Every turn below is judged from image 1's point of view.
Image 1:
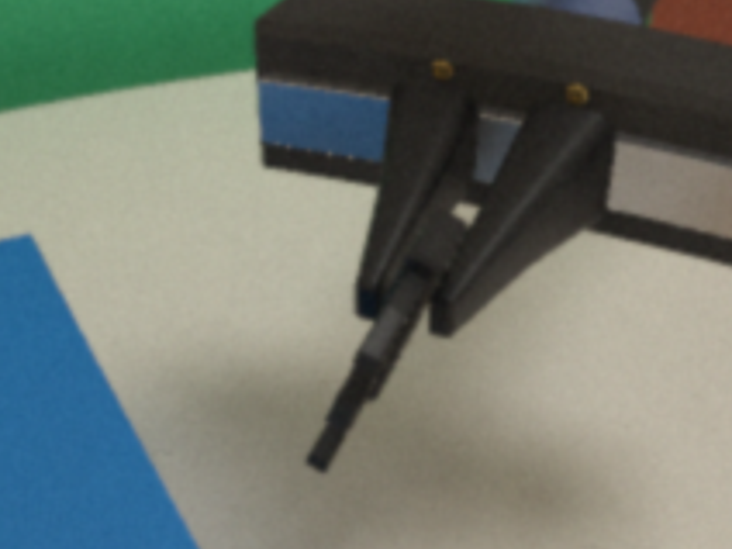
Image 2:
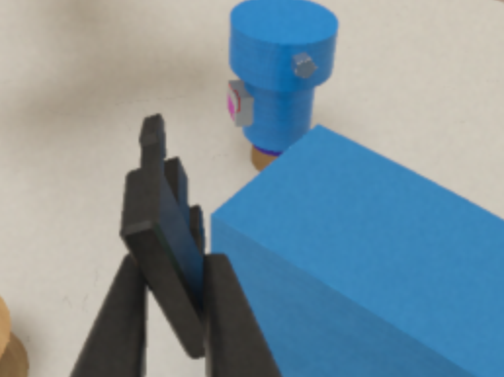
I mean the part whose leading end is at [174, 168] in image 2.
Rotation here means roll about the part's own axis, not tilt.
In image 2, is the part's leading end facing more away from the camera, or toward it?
Away

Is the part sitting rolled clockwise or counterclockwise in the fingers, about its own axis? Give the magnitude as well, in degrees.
Clockwise, 19.6°

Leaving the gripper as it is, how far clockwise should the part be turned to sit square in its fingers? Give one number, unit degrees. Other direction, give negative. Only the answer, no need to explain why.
-19.6

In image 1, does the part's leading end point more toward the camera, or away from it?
Toward
